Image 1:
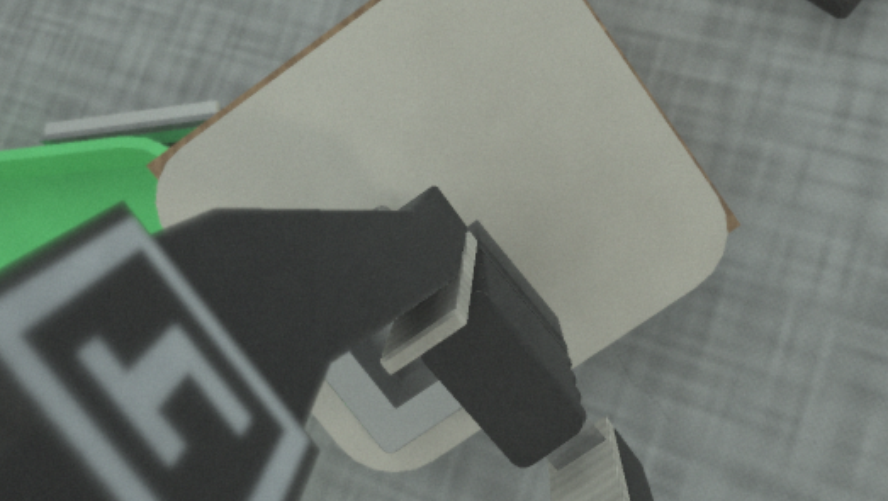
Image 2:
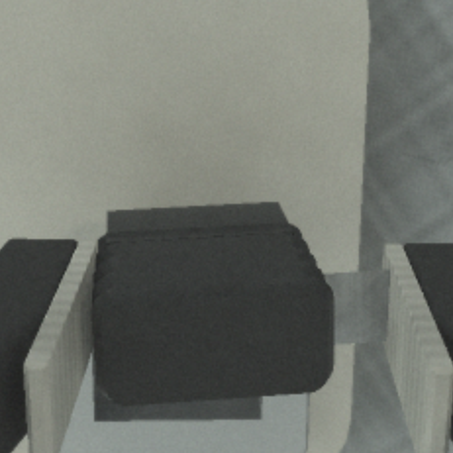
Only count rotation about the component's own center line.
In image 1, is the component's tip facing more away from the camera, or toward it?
away

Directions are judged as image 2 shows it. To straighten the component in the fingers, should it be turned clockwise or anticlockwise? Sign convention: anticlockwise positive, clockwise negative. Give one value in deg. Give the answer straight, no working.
-2

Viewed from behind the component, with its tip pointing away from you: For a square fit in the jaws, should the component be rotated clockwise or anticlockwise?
clockwise

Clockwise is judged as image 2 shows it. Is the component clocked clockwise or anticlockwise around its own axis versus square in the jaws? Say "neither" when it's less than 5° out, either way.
neither

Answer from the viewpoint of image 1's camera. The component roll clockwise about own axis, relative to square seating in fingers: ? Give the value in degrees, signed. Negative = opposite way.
-2
